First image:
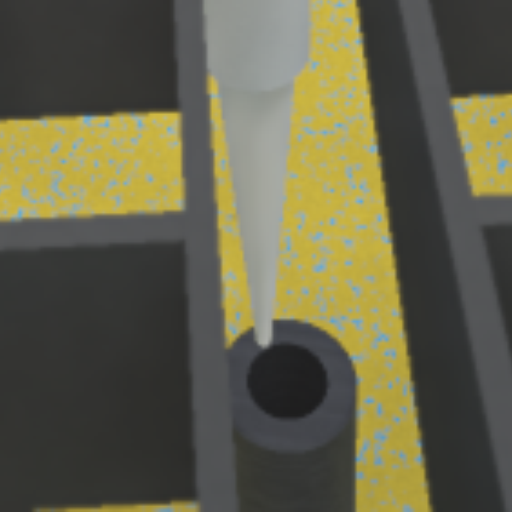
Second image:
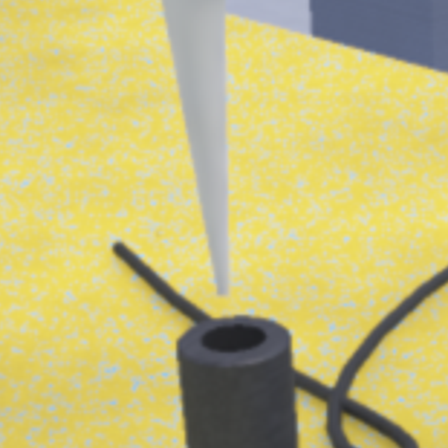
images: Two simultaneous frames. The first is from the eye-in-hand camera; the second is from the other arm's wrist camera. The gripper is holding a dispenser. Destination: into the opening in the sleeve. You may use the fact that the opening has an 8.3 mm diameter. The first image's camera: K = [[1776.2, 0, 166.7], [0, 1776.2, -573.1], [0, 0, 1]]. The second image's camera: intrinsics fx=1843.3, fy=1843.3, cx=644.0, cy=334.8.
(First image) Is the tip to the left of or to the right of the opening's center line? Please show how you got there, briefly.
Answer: Tip at x=263, y=339, opening at x=287, y=381
Gap along the axis ≈ 7.2 mm
Pushed straight in, it lands at x=264, y=384
Its miss has a component of 23.0 px left
Scale that way ≈ 9.76 px/mm
Offset = 23.0 / 9.76 = 2.4 mm
=> left

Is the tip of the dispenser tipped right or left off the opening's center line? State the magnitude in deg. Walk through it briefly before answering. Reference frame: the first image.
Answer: Tip at x=263, y=339
30 mm back along its center line: x=257, y=132
If it were straight, that would be at x=260, y=133
The difference has a component of 3.5 px left
At about 10.8 px/mm, that's 3.5 / 10.8 = 0.3 mm
Its top leans asin(0.3 / 30) = 1° that way, so its tip points right
=> right, 1 degree

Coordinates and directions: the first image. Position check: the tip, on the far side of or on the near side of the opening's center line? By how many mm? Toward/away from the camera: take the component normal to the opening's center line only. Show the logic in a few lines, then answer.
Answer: The first image: tip at x=263, y=339, opening at x=287, y=381
The second image: tip at x=223, y=294, opening at x=233, y=338
Let g be the gap along the axis, d the offset away from the first image's camera, and s the offset to the right in the first image
s ≈ -2.4 mm
In the first image it looks 3.6 mm out along the axis: 0.55 g + 0.84 d + 0.01 s = 3.6
In the second image it looks 5.5 mm out along the axis: 0.9 g + 0.19 d + 0.38 s = 5.5
Solving: g = 7.2 mm, d = -0.4 mm
=> near side, 0.4 mm

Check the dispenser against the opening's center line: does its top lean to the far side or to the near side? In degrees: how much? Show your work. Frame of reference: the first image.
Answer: If it were straight, the dispenser would be seen about 34° from end-on
It's seen about 35° from end-on
Its top leans 35 - 34 = 1° to the far side, so its tip points to the near side
=> far side, 1 degree

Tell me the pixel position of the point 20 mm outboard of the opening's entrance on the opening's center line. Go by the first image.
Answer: x=286, y=252

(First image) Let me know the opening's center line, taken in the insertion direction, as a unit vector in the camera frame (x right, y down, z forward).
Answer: [0.04, 0.88, 0.48]

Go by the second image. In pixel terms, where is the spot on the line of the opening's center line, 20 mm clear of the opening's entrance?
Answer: x=220, y=191

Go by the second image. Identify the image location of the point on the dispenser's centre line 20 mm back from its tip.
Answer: x=208, y=142

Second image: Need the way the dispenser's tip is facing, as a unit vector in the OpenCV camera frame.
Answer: [-0.01, 0.90, 0.44]

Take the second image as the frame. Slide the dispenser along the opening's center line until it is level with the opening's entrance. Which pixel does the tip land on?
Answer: x=228, y=346

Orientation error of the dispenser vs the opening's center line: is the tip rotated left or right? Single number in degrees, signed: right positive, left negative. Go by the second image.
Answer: 1
